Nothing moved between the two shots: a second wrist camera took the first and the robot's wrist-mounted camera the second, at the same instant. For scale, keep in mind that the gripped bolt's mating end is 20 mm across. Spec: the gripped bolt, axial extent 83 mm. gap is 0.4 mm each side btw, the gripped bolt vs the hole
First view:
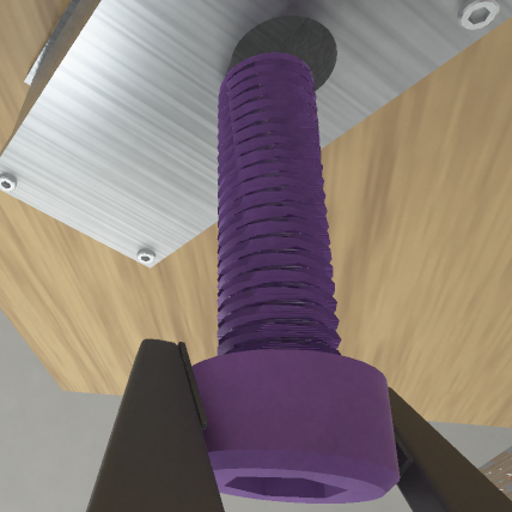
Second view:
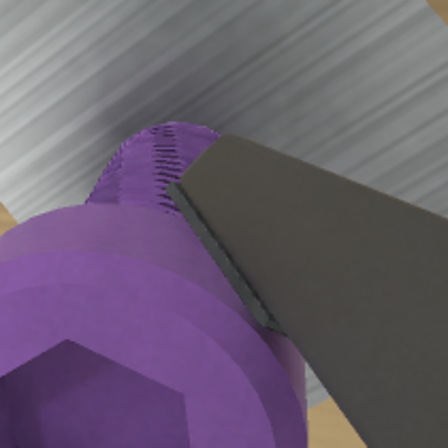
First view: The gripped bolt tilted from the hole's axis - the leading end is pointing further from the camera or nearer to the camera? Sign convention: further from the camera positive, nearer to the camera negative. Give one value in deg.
-5

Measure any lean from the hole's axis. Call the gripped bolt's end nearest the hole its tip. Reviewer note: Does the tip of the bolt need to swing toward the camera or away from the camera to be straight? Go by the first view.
The tip needs to swing 5° away from the camera.

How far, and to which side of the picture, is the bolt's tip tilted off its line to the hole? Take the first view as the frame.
4° to the left

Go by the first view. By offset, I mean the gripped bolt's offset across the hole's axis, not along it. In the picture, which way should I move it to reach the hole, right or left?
right

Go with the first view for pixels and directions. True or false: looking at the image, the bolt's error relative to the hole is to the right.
False

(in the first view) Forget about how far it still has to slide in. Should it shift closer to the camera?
Yes
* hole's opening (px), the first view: (281, 63)
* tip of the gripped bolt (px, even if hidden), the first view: (264, 88)
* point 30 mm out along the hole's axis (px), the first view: (278, 167)
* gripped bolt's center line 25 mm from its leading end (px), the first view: (269, 179)
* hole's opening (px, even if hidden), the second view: (208, 208)
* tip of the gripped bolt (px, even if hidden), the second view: (177, 184)
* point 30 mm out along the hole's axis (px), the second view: (221, 262)
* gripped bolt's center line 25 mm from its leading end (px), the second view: (159, 232)
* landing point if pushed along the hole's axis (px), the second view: (177, 182)
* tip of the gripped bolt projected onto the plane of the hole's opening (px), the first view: (265, 84)

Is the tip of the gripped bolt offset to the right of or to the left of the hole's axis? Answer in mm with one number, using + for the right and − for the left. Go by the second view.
-4.6
